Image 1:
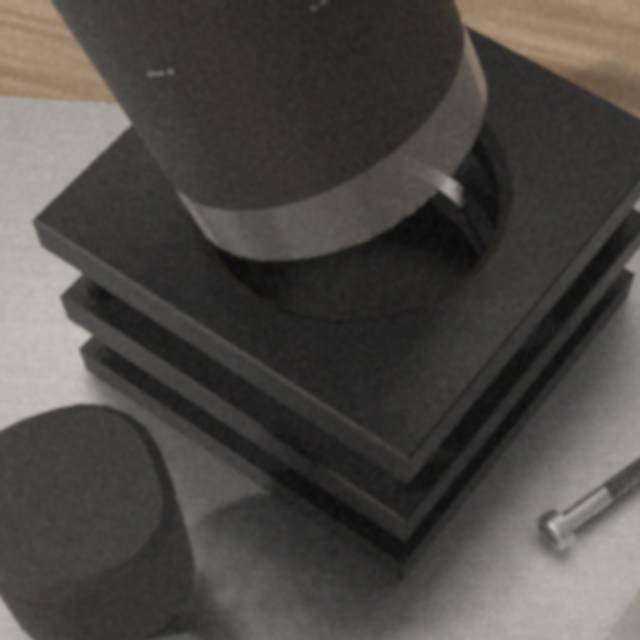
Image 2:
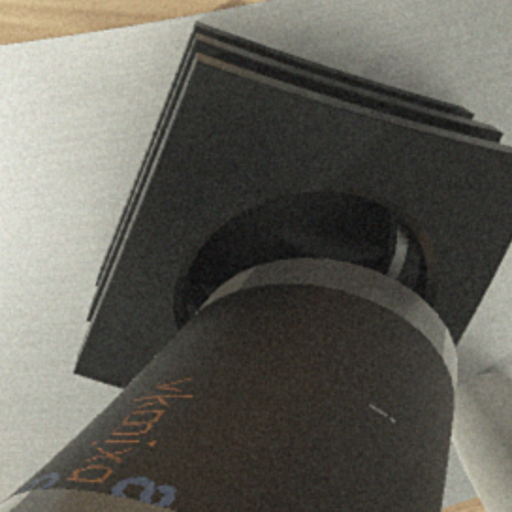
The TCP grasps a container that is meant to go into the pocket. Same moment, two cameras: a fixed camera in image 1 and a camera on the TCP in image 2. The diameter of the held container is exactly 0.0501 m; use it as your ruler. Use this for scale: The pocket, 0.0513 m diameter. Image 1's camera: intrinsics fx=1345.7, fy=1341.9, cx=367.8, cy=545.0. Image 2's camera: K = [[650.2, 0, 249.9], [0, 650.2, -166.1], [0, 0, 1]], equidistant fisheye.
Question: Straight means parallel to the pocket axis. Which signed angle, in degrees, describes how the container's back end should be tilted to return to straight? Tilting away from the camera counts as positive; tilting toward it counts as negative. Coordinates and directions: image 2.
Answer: +10°

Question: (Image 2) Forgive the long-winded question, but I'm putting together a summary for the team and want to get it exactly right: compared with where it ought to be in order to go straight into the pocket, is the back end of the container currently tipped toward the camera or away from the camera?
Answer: Toward

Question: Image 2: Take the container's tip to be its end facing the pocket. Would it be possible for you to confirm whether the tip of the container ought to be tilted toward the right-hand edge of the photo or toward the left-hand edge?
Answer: It ought to be tilted toward the left-hand edge.

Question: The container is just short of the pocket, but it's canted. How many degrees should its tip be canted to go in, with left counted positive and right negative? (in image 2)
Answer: +22°

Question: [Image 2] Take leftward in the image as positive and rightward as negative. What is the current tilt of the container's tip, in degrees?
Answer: -22°

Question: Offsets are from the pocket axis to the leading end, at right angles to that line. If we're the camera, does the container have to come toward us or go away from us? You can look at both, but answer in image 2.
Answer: toward us

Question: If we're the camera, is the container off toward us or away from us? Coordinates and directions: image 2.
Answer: away from us

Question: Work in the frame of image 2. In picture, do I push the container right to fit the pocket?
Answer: Yes

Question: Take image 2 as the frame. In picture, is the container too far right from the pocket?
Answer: No
